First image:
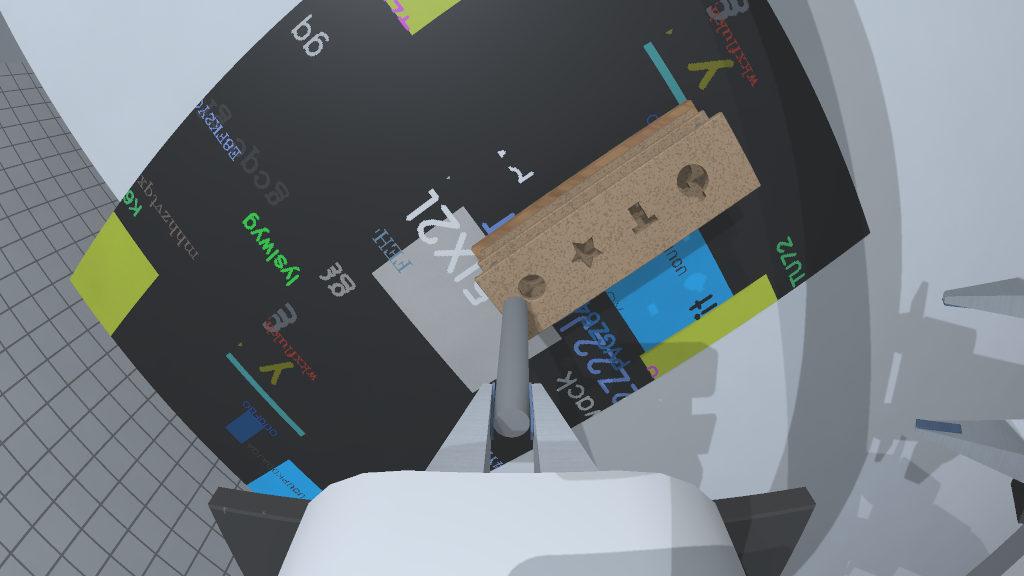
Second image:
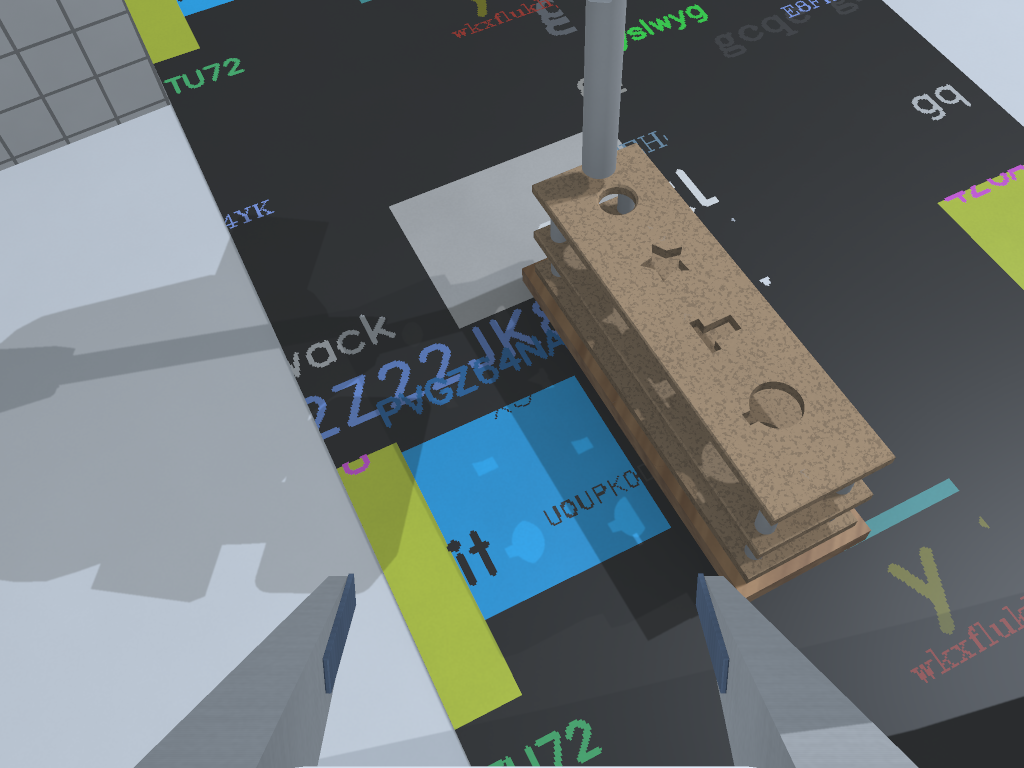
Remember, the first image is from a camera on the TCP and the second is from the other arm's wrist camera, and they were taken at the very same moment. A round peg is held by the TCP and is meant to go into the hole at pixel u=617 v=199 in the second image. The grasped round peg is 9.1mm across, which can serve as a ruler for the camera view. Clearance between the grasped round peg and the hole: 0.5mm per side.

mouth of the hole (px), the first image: (532, 288)
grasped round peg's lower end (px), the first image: (515, 307)
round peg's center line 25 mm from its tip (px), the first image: (514, 337)
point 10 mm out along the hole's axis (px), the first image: (533, 298)
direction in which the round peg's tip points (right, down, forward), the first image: [0.02, -0.36, 0.93]
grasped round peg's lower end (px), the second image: (598, 166)
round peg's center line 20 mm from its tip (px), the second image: (601, 107)
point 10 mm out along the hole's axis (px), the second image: (619, 172)
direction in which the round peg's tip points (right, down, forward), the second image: [0.03, 0.55, 0.83]
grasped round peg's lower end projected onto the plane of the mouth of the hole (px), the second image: (598, 179)
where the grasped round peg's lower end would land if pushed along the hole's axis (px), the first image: (515, 302)
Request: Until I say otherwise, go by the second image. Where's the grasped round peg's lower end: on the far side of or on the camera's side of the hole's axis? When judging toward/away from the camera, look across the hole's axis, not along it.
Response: far side
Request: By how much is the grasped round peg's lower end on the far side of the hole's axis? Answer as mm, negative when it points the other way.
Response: 6.9
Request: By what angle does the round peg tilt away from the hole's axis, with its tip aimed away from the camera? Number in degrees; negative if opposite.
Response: -1.1
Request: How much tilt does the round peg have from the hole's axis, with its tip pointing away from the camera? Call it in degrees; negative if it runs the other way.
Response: -1.1
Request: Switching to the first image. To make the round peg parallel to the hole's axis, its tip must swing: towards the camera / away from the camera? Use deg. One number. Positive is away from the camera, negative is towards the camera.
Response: 0.0
